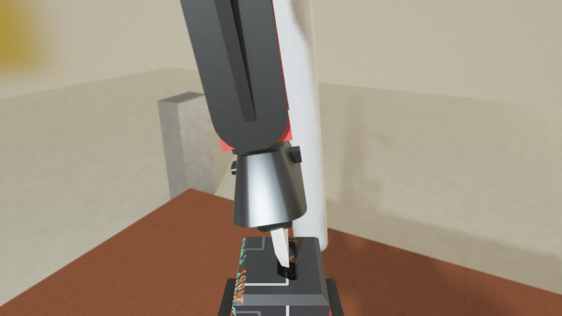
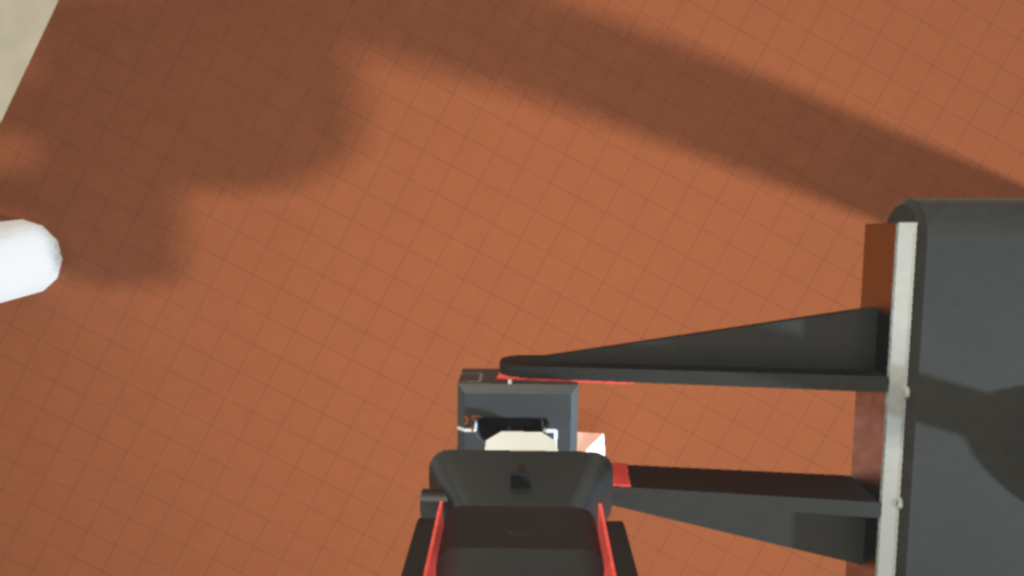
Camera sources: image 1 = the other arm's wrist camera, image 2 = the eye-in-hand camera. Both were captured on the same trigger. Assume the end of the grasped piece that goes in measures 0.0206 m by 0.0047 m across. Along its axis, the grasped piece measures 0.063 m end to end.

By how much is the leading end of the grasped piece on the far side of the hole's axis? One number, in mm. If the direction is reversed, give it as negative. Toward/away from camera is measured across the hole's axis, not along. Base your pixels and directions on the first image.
-4
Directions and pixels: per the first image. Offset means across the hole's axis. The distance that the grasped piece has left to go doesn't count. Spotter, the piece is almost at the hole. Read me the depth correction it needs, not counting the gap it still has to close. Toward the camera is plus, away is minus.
-4 mm
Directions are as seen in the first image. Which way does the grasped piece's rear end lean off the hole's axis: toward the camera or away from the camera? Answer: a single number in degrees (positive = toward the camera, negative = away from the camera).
-1
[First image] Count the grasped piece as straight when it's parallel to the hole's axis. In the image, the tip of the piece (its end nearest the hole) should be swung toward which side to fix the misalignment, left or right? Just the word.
left
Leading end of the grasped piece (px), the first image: (285, 257)
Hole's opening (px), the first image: (286, 257)
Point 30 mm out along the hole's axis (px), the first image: (287, 188)
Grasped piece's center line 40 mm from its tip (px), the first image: (265, 158)
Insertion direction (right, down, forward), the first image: [0.00, 0.92, 0.38]
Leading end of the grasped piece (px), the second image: (521, 435)
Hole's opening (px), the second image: (509, 430)
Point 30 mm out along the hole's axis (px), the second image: (509, 465)
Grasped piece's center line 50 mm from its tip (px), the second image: (520, 540)
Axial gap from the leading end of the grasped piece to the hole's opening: 3 mm
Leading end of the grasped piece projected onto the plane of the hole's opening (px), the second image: (521, 432)
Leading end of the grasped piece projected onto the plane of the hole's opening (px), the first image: (285, 263)
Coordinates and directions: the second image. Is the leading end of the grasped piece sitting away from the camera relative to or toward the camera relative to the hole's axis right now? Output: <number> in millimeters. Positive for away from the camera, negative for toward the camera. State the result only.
1
